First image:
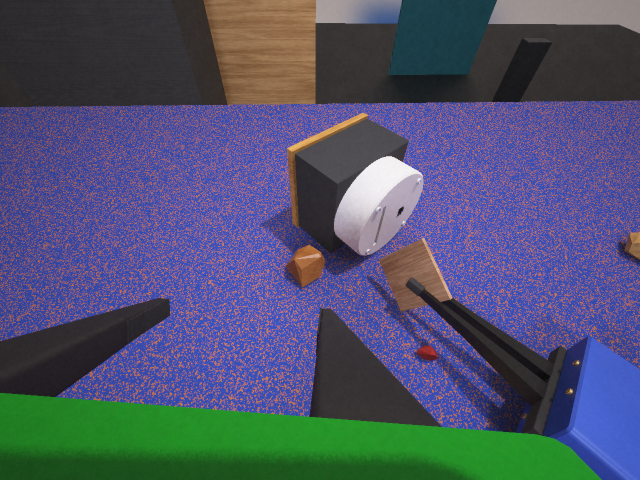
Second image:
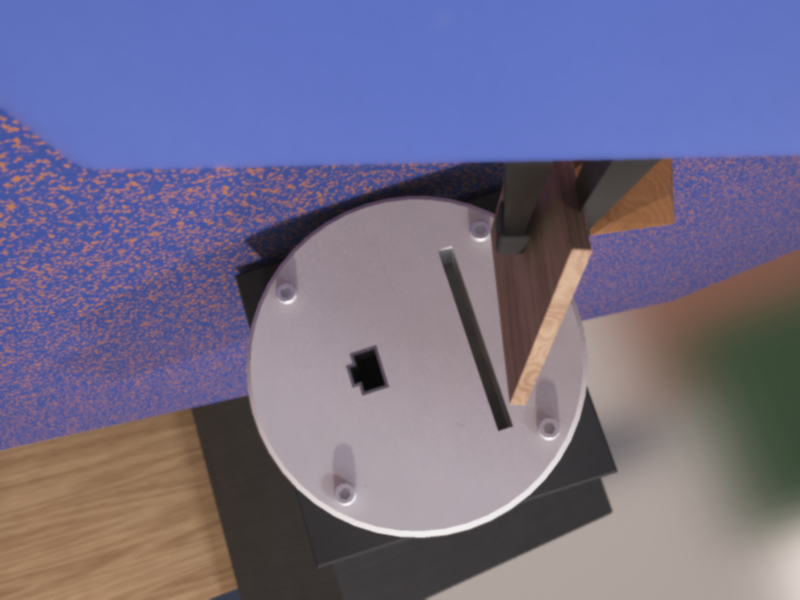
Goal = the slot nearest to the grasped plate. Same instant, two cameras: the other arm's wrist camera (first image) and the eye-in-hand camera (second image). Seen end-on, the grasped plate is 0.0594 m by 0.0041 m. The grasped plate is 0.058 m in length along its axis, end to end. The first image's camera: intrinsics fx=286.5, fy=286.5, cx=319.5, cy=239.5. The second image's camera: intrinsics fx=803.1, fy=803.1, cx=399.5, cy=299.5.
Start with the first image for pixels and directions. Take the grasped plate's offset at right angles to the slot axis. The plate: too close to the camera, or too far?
Too close

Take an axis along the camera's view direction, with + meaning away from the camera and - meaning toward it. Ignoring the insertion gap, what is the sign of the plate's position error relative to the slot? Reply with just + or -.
-

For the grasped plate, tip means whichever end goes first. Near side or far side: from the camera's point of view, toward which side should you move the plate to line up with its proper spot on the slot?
Far side

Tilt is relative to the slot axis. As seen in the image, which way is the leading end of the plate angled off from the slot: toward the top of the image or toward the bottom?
top

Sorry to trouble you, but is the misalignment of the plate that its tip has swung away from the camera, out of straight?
No

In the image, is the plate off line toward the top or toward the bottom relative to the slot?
Toward the bottom

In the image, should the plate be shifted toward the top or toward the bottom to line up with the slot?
Toward the top

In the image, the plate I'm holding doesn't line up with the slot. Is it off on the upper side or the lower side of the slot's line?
lower
